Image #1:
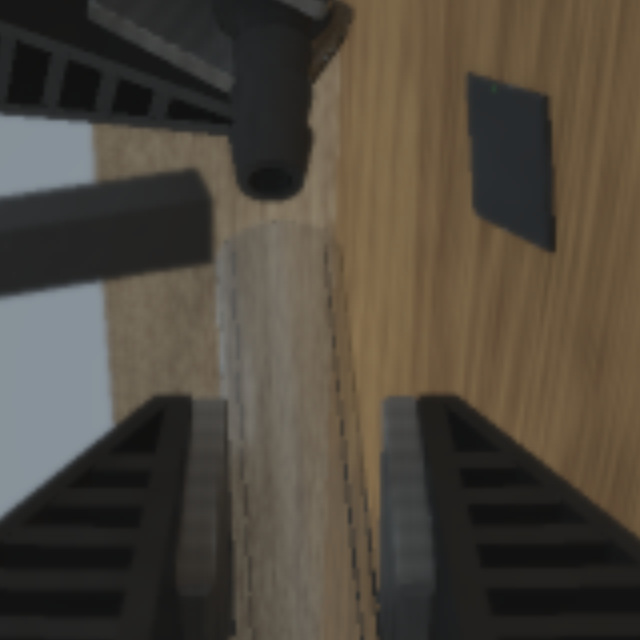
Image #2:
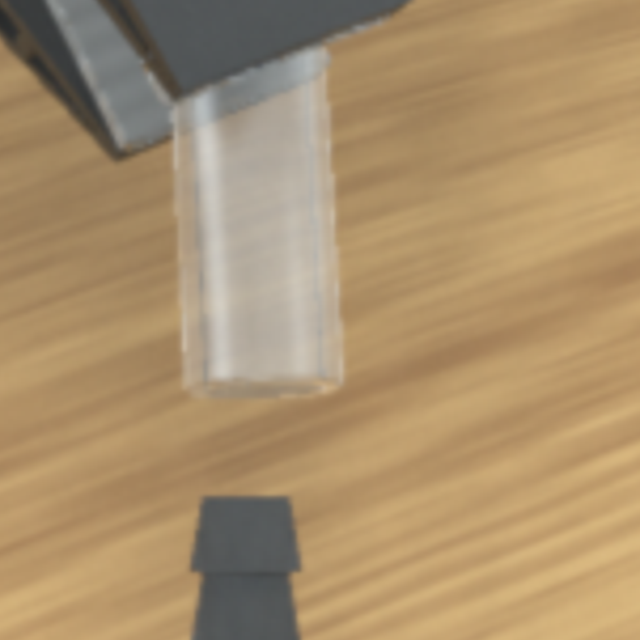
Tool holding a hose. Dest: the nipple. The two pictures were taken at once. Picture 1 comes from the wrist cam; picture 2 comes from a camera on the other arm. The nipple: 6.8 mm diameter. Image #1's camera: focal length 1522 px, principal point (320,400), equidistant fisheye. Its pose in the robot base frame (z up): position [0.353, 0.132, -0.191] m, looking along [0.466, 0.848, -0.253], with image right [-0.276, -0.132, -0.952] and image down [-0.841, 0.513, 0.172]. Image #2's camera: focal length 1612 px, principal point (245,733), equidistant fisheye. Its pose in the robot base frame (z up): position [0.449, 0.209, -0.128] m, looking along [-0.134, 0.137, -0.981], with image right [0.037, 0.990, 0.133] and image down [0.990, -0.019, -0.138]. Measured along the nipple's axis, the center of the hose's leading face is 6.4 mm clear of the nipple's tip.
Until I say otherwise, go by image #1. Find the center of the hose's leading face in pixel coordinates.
(279,258)
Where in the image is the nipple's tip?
(270,181)
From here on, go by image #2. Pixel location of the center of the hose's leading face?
(264,391)
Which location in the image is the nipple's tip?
(245,496)
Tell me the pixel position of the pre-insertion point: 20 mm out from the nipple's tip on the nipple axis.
(245,166)
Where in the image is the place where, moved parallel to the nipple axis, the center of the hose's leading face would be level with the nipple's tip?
(264,496)
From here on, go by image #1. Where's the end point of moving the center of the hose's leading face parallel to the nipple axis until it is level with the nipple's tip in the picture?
(280,192)
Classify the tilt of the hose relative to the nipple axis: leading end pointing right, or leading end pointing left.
left
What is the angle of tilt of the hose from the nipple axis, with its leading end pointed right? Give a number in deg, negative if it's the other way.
-3.5
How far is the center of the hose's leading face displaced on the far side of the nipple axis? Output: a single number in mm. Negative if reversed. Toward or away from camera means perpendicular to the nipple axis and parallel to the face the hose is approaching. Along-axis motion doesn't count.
+1.4
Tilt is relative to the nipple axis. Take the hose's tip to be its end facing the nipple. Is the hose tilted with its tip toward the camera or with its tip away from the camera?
It's tilted 2.1° with its tip away from the camera.
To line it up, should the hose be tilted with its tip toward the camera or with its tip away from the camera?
Tilt it 2.1° with its tip toward the camera.
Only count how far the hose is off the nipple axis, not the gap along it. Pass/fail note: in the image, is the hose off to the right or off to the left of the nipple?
Off to the right
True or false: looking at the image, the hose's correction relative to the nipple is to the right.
False
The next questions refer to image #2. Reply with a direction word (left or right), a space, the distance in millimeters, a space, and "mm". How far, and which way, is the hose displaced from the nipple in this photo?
right 1.1 mm
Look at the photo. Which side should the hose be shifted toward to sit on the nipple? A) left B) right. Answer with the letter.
A
